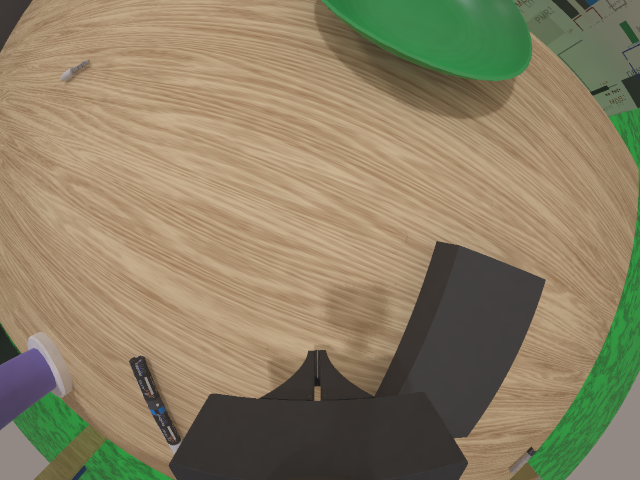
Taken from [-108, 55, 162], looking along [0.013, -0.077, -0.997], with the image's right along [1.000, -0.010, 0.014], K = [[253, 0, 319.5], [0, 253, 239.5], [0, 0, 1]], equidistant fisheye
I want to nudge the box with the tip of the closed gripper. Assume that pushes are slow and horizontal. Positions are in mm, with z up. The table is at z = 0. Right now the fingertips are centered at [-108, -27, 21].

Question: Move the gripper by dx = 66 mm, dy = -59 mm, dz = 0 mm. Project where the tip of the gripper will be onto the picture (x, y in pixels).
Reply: [406, 412]

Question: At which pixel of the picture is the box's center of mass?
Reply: [460, 355]

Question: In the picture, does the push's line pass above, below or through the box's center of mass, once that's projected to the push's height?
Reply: Below it

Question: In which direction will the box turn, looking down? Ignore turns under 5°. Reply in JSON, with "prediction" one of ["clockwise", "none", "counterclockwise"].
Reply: {"prediction": "counterclockwise"}

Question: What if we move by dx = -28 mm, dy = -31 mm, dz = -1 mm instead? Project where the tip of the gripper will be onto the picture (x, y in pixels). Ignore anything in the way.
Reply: [277, 390]

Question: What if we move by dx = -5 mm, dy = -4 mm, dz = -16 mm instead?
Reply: [309, 347]

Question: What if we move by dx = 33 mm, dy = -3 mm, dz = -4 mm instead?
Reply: [367, 354]

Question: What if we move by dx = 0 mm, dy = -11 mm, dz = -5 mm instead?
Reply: [317, 364]

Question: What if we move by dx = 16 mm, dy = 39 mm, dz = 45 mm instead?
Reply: [354, 326]

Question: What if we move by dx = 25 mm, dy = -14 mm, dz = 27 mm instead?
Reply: [362, 396]
